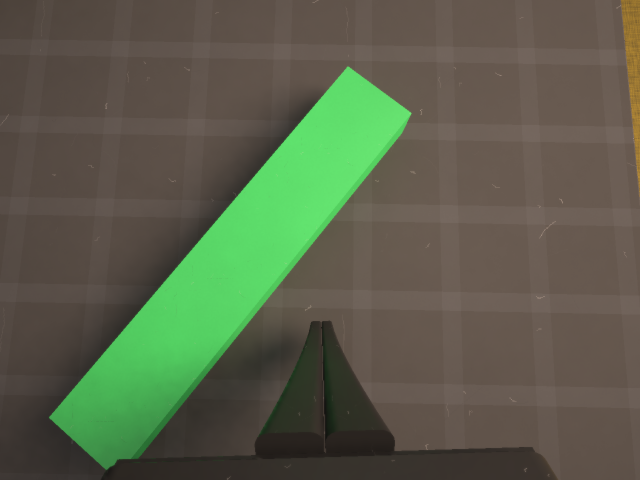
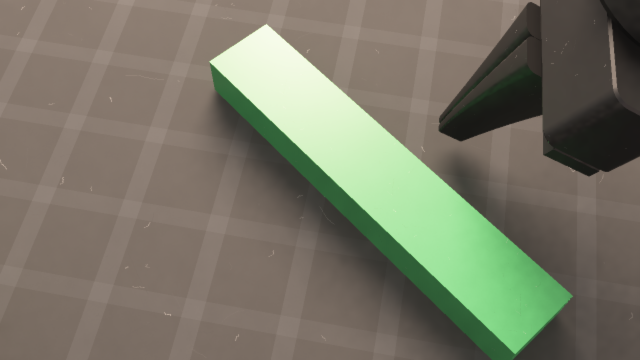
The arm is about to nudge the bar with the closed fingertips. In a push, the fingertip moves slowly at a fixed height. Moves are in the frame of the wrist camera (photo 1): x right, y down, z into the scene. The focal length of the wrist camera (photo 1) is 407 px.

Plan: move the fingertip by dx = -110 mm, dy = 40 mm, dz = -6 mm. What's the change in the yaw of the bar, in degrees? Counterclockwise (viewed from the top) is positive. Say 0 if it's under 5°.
-14
